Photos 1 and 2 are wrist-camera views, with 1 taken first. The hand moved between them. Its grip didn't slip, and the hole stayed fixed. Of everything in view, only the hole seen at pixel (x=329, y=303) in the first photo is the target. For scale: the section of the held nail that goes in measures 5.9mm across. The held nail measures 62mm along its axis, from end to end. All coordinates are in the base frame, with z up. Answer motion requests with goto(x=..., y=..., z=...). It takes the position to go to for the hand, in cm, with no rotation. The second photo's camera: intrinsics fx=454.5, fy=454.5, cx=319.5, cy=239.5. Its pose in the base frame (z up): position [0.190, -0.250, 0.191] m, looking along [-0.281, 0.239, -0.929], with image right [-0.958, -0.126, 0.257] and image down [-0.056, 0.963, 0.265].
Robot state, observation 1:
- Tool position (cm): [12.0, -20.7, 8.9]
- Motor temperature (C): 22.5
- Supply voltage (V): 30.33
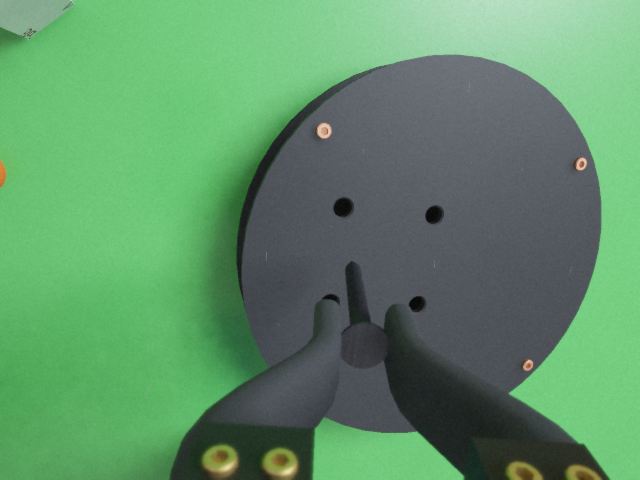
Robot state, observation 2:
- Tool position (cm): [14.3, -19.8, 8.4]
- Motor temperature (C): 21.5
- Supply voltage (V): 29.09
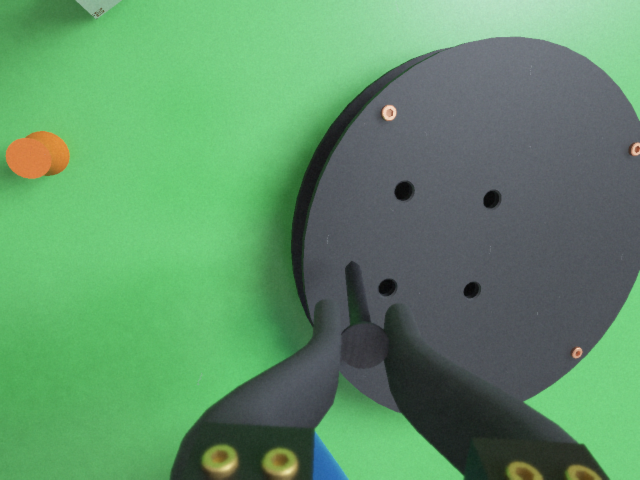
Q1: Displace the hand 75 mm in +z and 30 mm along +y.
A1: goto(x=14.3, y=-16.8, z=15.9)
